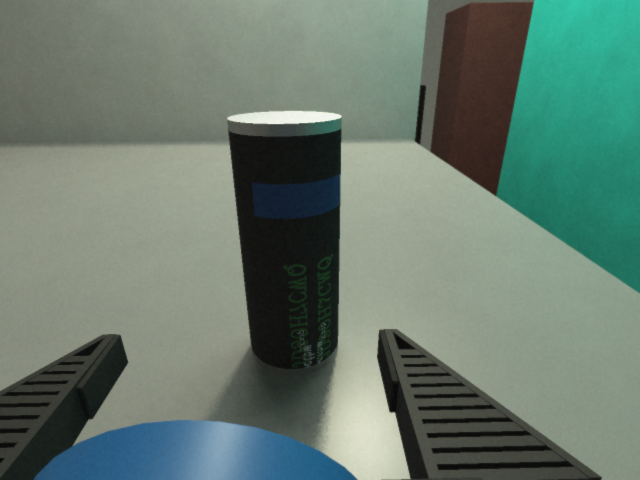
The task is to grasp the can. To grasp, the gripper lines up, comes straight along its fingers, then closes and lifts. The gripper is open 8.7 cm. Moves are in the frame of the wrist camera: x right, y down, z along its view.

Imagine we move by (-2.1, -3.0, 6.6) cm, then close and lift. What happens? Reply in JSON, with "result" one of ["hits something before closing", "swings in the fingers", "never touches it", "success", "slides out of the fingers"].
{"result": "hits something before closing"}

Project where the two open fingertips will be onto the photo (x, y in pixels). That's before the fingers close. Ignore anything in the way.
(152, 253) and (319, 250)
